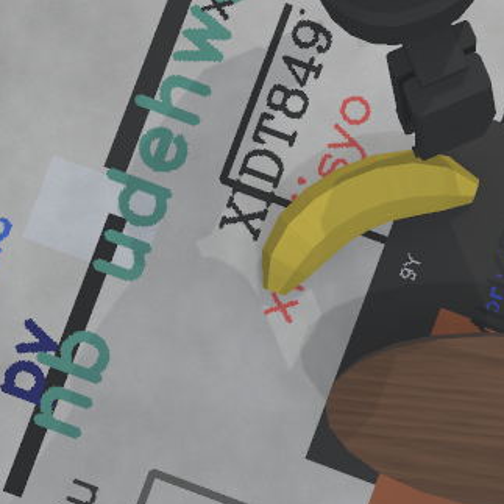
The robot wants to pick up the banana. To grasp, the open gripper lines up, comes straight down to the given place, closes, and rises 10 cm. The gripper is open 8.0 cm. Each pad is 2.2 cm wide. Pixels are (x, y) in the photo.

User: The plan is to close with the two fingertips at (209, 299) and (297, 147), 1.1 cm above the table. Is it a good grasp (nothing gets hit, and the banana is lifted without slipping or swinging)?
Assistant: No
